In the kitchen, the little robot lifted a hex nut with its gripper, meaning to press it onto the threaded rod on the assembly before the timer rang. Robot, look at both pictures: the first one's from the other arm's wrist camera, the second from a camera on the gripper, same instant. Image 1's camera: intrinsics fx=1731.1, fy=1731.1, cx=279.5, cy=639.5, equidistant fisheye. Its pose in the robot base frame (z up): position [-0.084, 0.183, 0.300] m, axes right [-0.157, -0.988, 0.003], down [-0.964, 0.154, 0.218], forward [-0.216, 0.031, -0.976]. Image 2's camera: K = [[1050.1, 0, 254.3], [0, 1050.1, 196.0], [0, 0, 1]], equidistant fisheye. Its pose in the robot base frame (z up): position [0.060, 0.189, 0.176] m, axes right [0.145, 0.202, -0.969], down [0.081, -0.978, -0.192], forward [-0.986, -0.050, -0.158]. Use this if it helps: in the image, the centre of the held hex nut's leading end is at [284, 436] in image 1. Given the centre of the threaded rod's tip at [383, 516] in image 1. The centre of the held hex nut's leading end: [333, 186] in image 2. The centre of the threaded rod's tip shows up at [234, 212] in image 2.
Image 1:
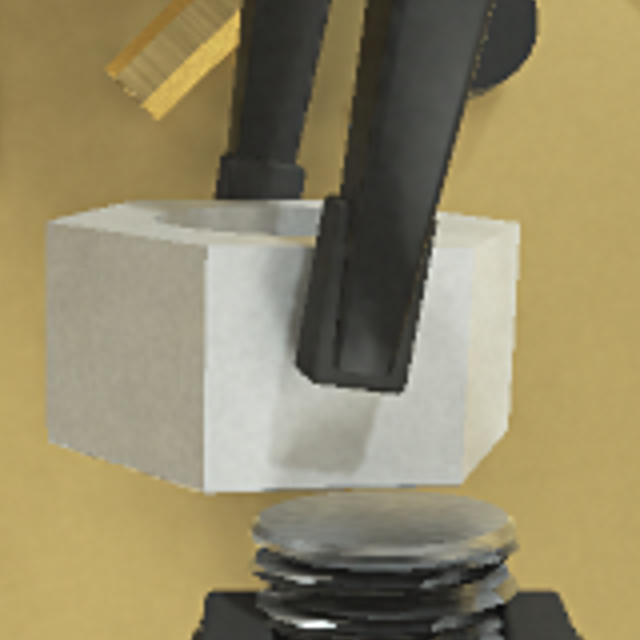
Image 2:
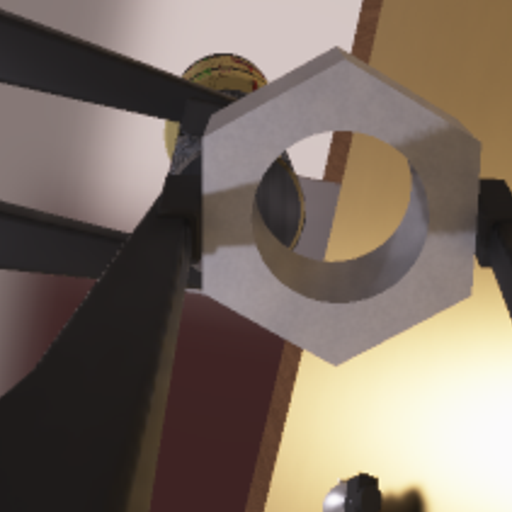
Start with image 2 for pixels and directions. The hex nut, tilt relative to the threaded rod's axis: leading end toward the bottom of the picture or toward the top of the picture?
Up

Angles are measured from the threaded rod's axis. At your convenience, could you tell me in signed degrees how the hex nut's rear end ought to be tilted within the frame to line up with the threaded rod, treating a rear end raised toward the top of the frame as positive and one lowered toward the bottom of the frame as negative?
+2°

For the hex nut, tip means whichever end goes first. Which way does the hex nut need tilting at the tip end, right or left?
Left

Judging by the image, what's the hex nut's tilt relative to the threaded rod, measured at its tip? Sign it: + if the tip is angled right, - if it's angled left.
4°

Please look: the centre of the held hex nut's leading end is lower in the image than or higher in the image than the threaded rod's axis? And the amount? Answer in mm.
Higher, 5.1 mm

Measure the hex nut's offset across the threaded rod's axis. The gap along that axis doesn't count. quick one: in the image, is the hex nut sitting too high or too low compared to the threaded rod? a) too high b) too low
a
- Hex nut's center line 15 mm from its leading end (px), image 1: [288, 278]
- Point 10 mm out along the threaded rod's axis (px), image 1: [382, 402]
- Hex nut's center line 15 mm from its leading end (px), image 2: [338, 209]
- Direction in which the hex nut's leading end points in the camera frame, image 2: [0.02, -0.23, 0.97]
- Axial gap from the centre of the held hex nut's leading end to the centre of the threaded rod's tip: 4.6 mm
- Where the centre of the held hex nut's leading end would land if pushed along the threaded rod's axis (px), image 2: [330, 180]
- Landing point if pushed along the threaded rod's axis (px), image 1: [285, 484]
